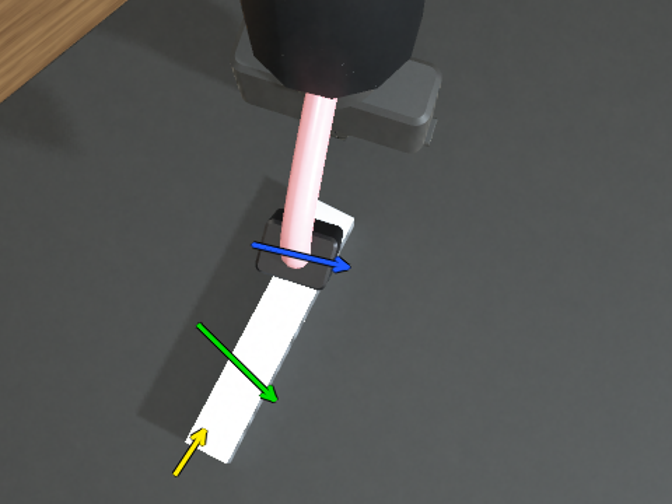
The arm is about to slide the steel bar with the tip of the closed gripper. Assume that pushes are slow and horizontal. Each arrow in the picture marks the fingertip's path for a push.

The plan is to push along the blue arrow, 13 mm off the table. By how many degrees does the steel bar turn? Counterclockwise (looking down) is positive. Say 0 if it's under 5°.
-25
